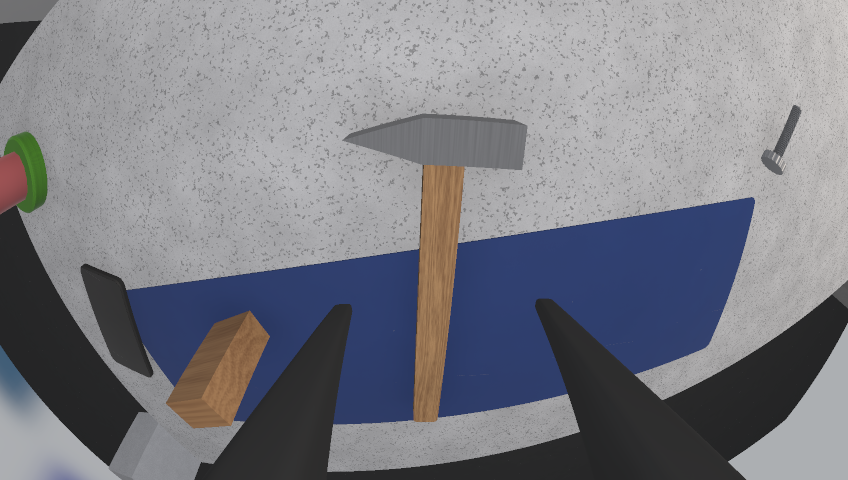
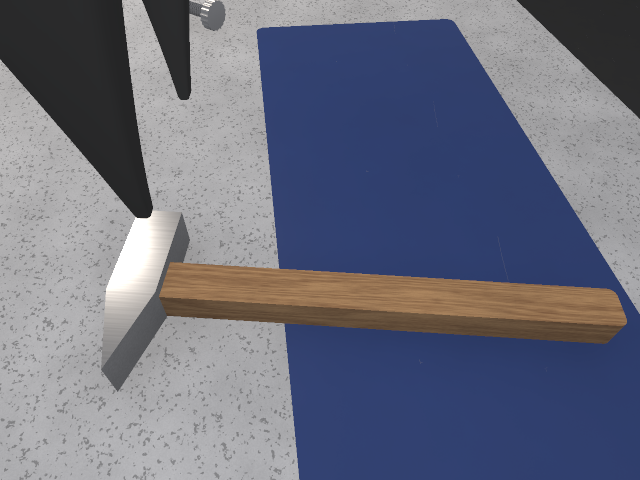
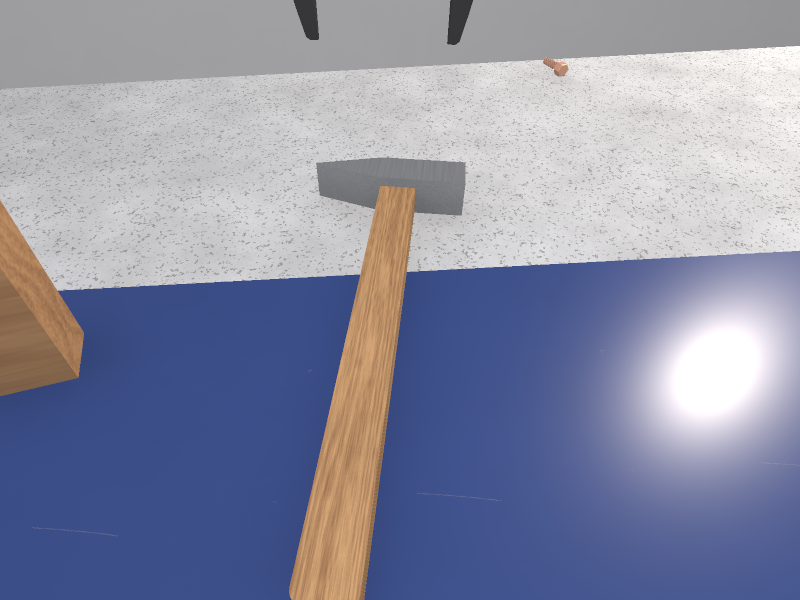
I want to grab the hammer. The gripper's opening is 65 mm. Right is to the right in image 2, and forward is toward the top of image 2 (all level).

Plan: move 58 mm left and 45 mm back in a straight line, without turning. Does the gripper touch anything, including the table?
No
